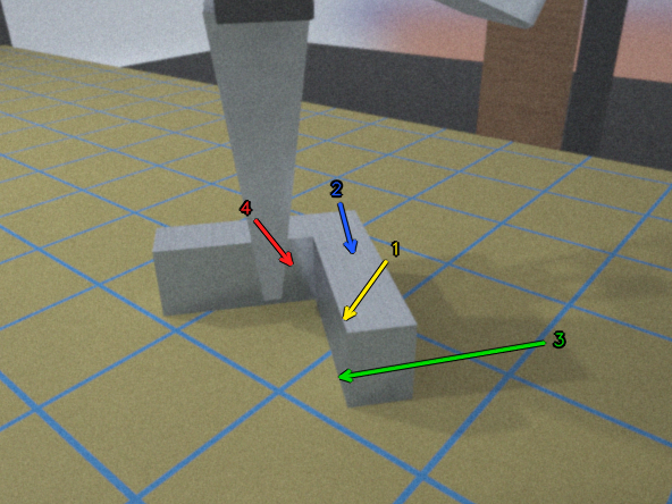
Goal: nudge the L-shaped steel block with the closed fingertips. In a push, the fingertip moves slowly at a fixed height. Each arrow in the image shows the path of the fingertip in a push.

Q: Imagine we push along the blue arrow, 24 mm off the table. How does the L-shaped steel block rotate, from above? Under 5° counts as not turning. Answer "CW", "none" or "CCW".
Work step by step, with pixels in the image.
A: The push goes from [340, 204] to [352, 251].
In the image, it goes mostly down.
The center of mass is at [301, 281]. Projected to the push's height, it's at [300, 261].
The push's line passes right of the center of mass.
Pushing down, right of the center of mass, turns it clockwise.
Answer: CW
